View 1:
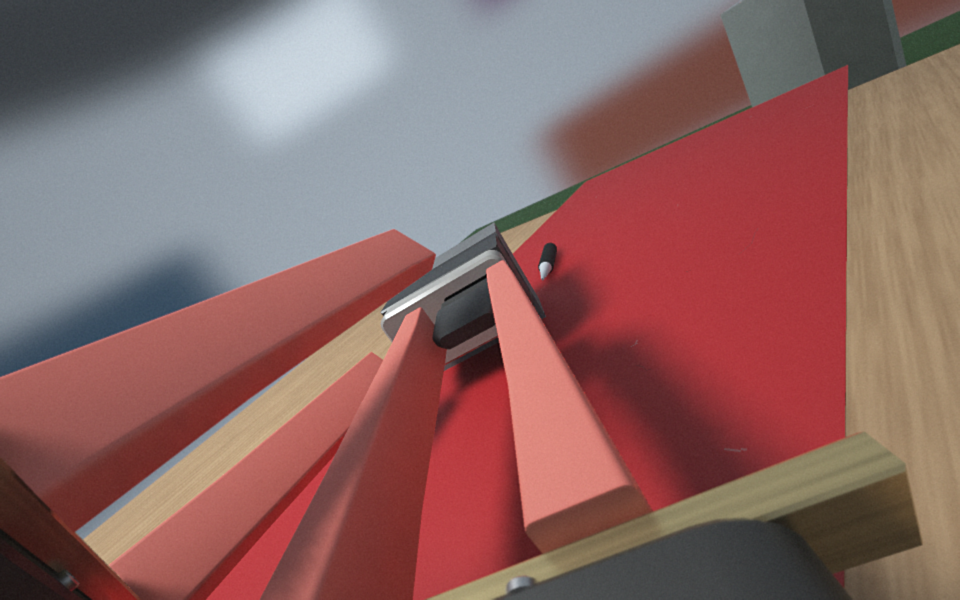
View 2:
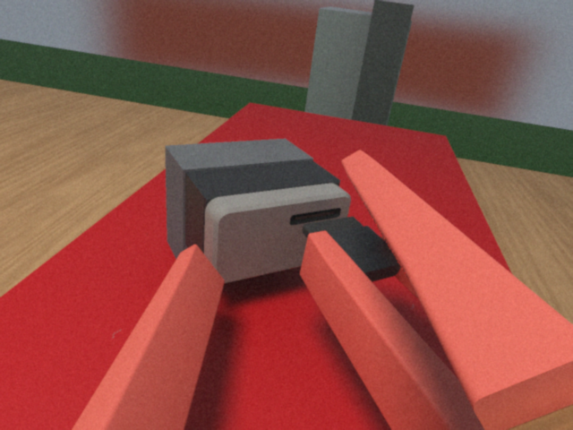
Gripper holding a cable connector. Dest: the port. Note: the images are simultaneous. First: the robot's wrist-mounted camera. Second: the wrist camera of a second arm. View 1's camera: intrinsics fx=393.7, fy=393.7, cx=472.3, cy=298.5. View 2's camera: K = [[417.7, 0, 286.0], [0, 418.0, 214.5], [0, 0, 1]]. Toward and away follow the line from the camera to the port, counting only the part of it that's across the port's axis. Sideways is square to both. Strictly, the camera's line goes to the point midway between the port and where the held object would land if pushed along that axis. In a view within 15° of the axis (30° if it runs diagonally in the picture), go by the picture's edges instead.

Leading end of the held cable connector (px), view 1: [468, 293]
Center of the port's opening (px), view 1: [470, 289]
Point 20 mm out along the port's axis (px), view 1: [469, 302]
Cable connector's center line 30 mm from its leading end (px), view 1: [467, 321]
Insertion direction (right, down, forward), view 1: [0.03, -0.34, 0.94]
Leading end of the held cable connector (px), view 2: [328, 224]
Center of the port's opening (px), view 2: [316, 216]
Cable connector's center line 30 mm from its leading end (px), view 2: [364, 261]
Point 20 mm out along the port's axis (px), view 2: [338, 236]
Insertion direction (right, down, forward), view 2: [-0.47, -0.47, 0.75]
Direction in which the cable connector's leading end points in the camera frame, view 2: [-0.45, -0.53, 0.71]
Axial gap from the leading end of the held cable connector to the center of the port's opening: 10.8 mm
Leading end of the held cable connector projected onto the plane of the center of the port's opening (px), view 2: [316, 213]
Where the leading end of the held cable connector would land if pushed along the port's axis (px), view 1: [469, 287]

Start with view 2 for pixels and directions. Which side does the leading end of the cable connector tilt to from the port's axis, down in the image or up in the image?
Up

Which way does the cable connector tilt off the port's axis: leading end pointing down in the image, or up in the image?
Up

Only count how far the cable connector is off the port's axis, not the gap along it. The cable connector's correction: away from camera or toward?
Away from the camera.

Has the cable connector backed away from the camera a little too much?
No

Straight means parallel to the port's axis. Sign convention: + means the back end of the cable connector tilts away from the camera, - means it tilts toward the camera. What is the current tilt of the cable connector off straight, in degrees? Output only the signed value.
+2

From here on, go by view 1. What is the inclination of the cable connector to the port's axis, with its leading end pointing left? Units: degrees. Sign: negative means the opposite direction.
+2

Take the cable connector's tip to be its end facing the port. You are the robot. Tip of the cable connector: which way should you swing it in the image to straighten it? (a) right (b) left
a

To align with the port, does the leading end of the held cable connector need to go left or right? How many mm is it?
Right, 0.7 mm
